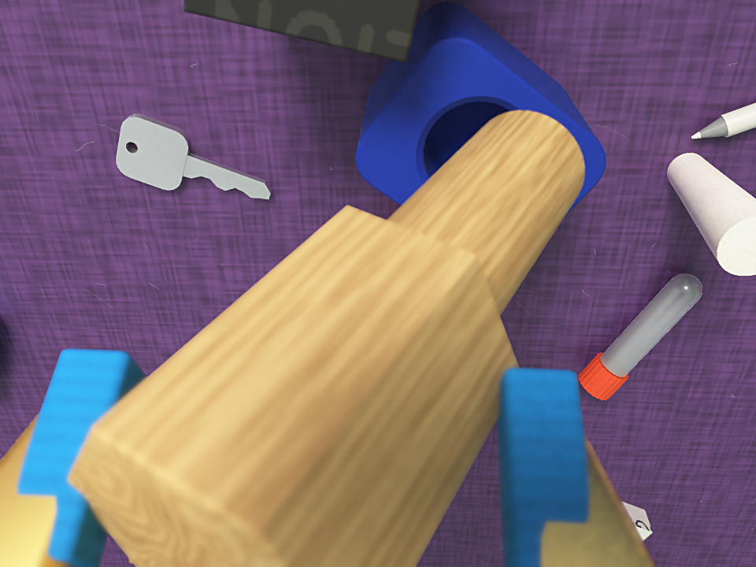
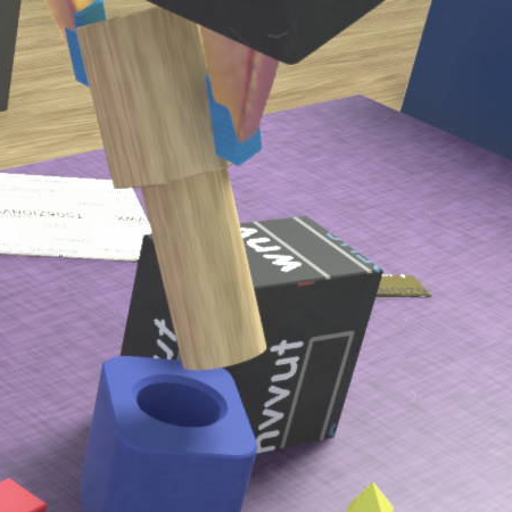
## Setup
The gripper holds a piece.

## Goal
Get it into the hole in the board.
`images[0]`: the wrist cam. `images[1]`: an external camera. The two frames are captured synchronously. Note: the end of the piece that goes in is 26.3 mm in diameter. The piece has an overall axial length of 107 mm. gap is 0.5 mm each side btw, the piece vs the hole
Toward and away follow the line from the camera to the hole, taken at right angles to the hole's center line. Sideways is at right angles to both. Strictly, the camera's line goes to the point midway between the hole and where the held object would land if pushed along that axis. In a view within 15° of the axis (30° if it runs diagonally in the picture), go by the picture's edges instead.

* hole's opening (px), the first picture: (476, 156)
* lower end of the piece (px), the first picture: (525, 167)
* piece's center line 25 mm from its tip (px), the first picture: (481, 220)
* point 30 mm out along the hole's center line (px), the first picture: (487, 209)
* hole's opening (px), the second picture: (179, 400)
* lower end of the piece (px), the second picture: (224, 356)
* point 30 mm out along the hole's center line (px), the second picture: (197, 318)
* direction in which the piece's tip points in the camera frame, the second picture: [0.25, 0.94, 0.24]
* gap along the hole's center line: 19.6 mm
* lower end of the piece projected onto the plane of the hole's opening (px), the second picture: (211, 409)
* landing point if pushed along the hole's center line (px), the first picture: (514, 136)
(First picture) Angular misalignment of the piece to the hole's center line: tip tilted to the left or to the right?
right
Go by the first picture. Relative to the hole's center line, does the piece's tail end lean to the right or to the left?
left
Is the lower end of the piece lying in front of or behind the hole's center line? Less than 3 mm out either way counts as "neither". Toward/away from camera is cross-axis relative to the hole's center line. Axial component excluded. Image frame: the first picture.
neither
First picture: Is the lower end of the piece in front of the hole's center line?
yes
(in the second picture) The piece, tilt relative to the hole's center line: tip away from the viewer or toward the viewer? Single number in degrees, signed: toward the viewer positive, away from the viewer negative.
13
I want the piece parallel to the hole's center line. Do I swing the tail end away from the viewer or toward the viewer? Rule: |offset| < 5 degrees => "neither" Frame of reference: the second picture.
toward
